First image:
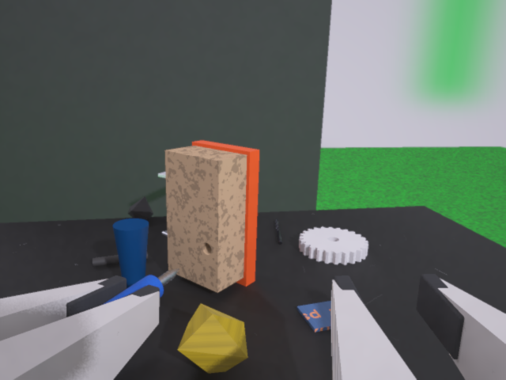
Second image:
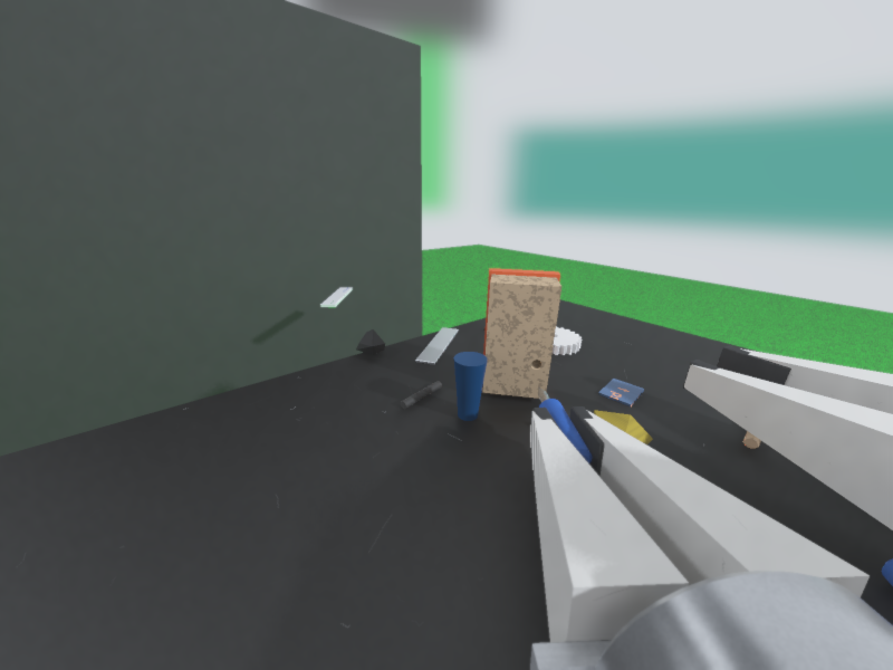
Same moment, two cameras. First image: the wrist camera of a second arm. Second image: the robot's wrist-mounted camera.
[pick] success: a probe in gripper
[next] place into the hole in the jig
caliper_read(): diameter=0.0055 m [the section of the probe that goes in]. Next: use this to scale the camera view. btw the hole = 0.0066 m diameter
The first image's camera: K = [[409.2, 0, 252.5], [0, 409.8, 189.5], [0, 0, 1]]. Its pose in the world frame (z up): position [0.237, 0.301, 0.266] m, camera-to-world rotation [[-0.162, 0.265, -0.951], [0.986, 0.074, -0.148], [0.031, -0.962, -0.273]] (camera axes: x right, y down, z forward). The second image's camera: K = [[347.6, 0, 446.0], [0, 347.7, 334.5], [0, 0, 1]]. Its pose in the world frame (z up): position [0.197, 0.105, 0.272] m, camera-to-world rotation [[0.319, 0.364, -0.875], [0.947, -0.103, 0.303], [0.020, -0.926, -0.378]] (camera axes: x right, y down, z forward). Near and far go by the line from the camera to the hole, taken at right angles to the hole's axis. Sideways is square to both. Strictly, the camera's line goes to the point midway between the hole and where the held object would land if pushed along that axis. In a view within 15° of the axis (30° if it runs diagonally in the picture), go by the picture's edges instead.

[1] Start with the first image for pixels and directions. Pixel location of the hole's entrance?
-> x=206, y=248
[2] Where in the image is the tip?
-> x=178, y=268
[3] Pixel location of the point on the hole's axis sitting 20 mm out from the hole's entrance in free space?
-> x=183, y=259
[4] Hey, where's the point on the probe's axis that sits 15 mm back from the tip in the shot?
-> x=162, y=280
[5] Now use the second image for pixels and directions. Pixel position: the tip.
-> x=538, y=387
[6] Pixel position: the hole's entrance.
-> x=536, y=364
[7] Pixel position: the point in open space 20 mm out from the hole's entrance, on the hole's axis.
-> x=538, y=378
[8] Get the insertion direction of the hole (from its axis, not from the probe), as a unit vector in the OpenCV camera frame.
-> [0.16, -0.37, 0.91]
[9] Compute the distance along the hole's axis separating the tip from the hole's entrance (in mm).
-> 24 mm
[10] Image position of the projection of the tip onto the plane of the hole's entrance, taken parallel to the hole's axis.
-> x=536, y=370
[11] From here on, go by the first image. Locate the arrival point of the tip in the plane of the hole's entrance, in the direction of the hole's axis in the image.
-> x=207, y=255
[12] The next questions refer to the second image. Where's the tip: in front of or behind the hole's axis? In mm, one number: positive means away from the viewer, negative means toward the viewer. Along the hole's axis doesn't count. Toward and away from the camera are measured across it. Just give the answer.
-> 5
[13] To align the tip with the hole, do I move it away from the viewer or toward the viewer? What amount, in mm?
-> Toward, 5 mm
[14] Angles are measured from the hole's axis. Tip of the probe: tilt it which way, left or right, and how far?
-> 11° to the right
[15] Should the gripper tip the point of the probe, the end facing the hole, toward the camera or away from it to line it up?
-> Away from it
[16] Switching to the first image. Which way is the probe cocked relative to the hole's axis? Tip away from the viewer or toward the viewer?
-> Away
